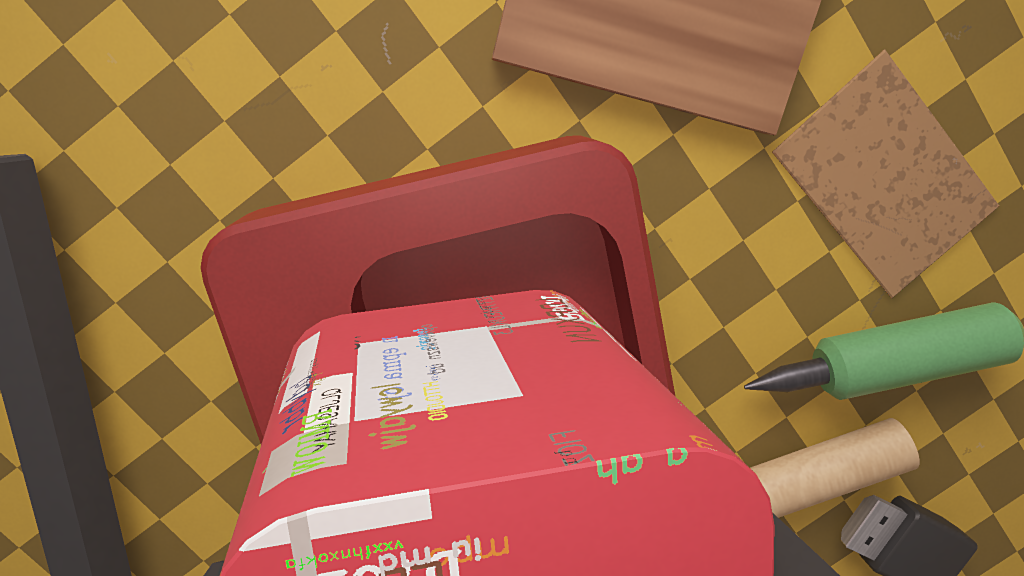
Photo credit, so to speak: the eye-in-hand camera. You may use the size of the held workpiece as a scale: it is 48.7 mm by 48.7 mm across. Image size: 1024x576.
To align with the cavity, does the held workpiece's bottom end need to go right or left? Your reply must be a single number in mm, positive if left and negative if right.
-10.5

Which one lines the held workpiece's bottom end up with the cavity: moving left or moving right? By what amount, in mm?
Right, 10.5 mm

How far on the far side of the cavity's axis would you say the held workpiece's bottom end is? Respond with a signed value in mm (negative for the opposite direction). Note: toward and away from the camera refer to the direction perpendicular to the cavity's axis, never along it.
3.4

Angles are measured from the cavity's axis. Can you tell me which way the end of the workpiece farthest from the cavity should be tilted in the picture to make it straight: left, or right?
Left

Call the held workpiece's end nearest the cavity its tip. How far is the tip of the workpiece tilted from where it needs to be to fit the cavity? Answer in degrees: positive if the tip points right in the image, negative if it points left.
-6°

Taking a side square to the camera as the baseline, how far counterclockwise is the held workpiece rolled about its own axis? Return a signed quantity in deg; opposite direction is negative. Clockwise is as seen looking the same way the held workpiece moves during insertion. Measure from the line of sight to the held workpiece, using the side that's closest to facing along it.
-7

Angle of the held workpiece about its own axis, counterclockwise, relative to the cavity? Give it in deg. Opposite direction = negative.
-8

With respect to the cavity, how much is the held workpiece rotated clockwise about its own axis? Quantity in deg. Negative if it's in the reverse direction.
8
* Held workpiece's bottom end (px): (455, 444)
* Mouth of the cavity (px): (505, 362)
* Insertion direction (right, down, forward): [-0.08, -0.26, 0.96]
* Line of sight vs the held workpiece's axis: 27°
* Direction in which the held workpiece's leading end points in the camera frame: [-0.18, -0.24, 0.95]

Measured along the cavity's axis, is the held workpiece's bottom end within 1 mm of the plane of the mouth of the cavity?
No
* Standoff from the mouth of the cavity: 25.2 mm
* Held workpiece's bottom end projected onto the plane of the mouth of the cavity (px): (454, 384)
